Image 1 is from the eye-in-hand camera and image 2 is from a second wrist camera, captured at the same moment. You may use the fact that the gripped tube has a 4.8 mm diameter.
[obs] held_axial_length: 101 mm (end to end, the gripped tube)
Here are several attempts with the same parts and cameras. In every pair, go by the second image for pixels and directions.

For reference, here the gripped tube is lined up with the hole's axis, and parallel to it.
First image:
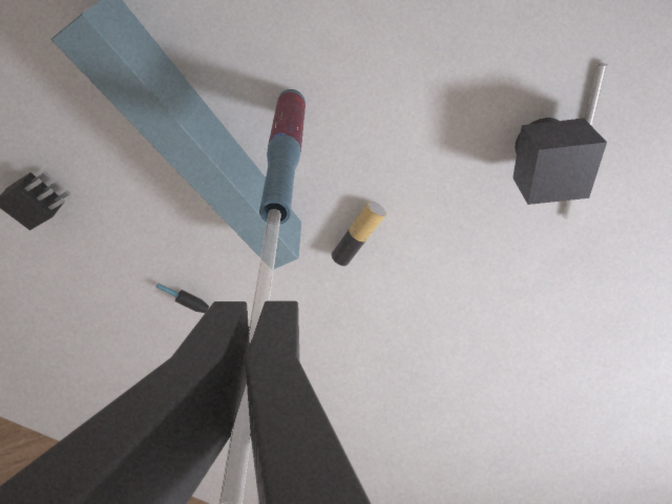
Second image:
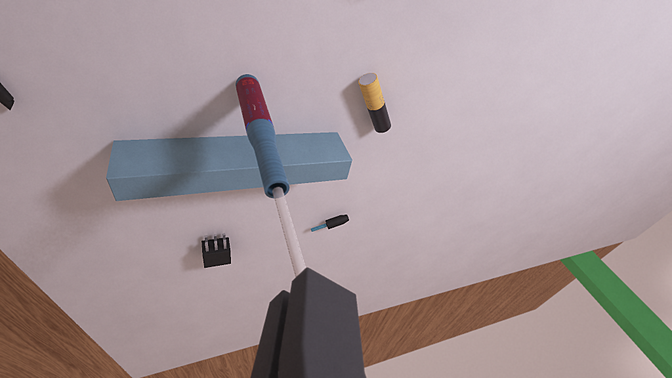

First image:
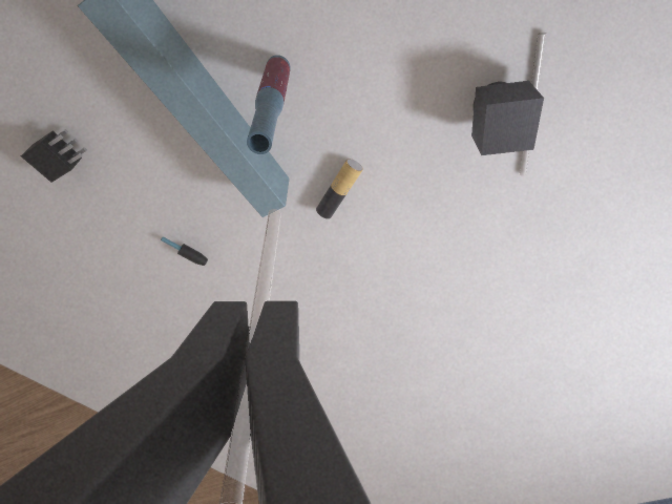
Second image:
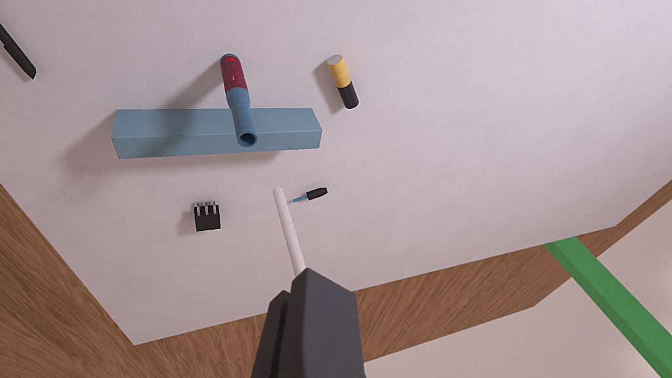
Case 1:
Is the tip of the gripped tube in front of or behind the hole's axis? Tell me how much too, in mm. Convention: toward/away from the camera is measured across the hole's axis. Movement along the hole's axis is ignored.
in front, 9.2 mm
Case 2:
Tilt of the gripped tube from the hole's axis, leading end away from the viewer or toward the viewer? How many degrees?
0°
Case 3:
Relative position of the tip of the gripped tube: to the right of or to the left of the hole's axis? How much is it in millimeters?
right, 8.6 mm
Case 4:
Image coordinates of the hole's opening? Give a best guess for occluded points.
(247, 139)
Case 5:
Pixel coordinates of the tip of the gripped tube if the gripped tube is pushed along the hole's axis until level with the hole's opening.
(259, 123)
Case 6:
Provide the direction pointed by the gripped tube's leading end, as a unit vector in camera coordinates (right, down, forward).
[-0.32, -0.70, 0.63]
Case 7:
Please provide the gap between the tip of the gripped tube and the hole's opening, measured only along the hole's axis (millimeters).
54.9 mm
